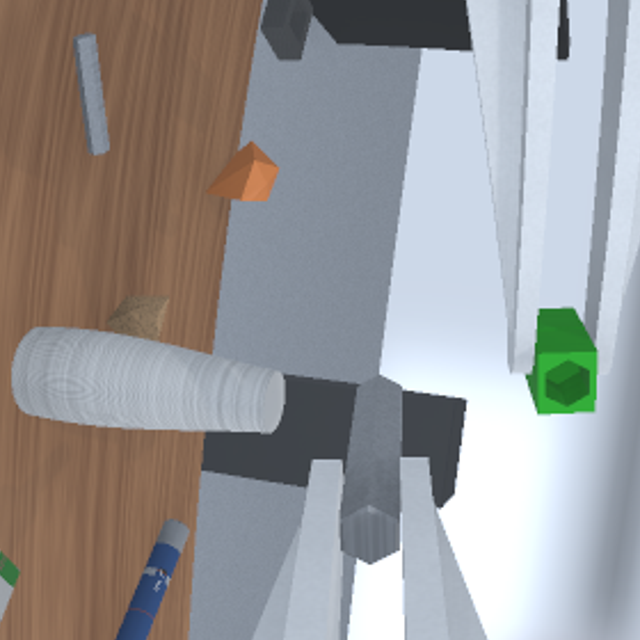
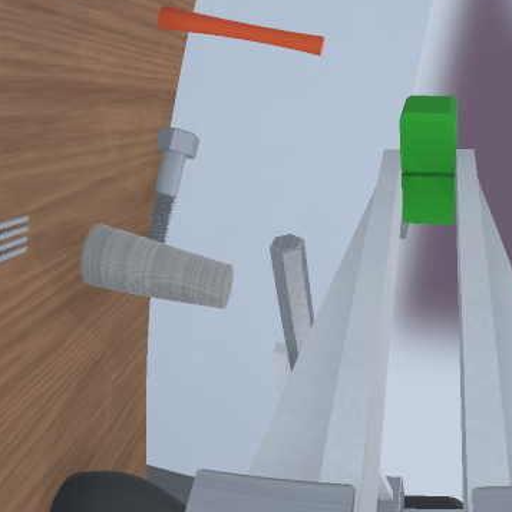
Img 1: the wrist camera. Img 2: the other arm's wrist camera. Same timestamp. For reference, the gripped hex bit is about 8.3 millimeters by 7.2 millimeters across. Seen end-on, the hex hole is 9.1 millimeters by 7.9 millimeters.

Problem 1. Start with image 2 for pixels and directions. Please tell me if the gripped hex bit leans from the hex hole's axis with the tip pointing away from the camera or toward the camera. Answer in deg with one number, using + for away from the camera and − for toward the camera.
3
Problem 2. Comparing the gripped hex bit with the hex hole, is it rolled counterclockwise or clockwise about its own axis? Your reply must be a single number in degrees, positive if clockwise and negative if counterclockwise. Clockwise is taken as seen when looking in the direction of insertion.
2
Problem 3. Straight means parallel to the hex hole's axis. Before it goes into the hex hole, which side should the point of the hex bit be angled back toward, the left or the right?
It should be angled back toward the left.
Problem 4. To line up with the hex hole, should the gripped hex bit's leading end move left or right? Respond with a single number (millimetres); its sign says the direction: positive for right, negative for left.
32
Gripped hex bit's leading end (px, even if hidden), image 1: [380, 396]
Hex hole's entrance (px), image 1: [567, 383]
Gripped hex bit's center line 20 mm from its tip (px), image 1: [376, 448]
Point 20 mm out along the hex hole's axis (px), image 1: [589, 436]
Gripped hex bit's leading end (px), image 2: [286, 241]
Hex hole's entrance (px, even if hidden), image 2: [430, 209]
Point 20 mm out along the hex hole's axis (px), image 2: [431, 282]
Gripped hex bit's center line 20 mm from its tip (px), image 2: [296, 311]
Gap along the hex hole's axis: 8 mm
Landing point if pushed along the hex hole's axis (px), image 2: [281, 210]
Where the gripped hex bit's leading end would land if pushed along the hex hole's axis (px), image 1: [380, 376]
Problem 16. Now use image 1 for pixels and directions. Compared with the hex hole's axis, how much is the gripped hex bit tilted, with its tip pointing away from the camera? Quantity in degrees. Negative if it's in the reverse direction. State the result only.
3
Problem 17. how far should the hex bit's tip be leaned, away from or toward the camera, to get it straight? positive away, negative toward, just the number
-3°
